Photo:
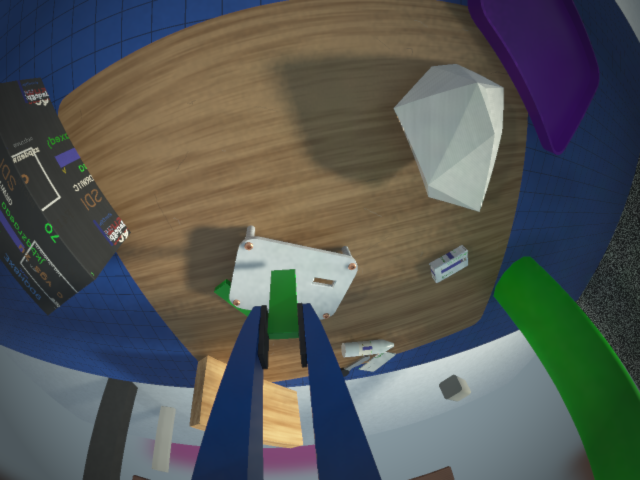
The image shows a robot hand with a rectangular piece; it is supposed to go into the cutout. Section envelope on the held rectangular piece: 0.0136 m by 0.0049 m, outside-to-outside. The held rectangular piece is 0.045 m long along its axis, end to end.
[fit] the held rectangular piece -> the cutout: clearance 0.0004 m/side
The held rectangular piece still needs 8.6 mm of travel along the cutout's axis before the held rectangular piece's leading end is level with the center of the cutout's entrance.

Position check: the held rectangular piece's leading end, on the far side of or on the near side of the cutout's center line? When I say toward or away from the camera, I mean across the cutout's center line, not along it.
near side
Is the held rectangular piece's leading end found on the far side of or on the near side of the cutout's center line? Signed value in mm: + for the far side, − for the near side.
-21
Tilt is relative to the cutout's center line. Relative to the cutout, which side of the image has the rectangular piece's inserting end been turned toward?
Right
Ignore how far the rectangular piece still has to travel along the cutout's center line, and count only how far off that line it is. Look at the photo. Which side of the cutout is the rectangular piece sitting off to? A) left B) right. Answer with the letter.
A
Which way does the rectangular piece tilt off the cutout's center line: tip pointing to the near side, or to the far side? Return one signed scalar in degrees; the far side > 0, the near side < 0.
+1
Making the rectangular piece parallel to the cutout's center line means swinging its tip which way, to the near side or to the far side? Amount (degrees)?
near side, 1 degree
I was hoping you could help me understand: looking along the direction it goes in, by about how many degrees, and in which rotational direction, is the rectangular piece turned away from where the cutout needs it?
20° counterclockwise
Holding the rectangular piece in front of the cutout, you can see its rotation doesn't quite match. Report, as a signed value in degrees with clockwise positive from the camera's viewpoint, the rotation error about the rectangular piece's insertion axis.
-20 degrees
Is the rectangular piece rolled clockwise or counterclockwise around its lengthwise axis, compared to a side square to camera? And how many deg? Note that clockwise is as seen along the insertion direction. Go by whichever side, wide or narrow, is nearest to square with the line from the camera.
counterclockwise, 5 degrees
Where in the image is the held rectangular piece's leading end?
(283, 272)
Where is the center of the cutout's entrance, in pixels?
(323, 282)
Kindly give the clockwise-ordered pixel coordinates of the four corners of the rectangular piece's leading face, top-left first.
(271, 270), (295, 268), (295, 275), (272, 276)
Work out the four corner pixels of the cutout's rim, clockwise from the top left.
(315, 277), (335, 281), (332, 287), (312, 284)
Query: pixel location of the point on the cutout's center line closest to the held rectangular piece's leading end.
(326, 291)
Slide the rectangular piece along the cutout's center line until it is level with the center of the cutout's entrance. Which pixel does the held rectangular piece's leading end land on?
(282, 263)
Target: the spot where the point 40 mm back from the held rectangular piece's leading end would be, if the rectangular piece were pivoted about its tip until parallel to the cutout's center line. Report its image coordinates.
(288, 327)
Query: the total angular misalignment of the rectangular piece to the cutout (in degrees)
3 degrees
